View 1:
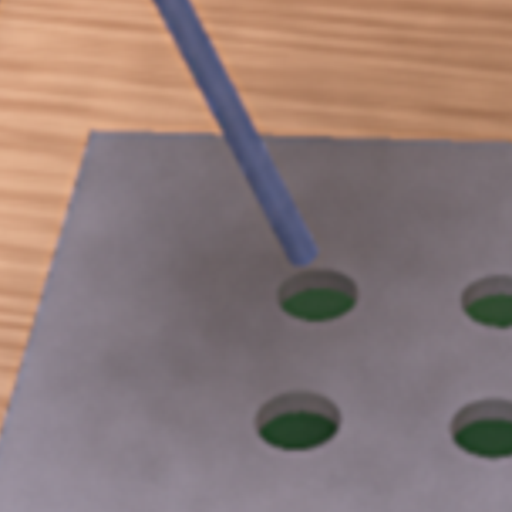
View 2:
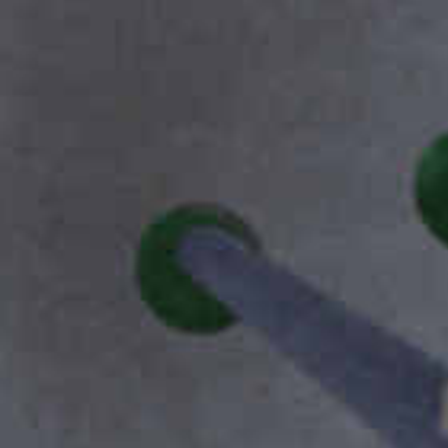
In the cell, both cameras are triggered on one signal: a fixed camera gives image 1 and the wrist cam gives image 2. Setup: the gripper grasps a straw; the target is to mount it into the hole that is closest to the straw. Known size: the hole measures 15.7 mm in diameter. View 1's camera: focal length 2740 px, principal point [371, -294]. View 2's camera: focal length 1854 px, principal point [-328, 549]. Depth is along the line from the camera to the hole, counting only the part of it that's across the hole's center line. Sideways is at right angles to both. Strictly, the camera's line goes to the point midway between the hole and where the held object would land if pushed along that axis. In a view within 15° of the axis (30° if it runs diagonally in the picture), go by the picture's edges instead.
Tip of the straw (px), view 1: [303, 254]
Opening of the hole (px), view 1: [317, 295]
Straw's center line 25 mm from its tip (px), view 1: [258, 167]
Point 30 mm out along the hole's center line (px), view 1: [312, 165]
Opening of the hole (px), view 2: [200, 268]
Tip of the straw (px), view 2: [204, 252]
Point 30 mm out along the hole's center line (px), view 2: [305, 213]
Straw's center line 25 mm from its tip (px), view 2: [238, 276]
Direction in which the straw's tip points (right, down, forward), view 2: [0.14, -0.25, 0.96]
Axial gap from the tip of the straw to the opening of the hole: 9 mm
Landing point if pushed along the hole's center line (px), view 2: [177, 266]
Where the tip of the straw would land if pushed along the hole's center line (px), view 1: [304, 291]
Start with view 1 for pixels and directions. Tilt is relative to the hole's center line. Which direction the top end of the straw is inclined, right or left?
It is inclined to the left.
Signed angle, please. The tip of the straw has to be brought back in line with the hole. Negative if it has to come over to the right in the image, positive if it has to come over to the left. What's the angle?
17.5°
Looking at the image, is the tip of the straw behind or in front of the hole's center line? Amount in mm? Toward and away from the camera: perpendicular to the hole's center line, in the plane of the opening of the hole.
1 mm behind
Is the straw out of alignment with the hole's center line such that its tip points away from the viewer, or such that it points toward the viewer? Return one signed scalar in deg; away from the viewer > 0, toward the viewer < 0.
10.4
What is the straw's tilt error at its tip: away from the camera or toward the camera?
The tip is off by 10.4° away from the camera.
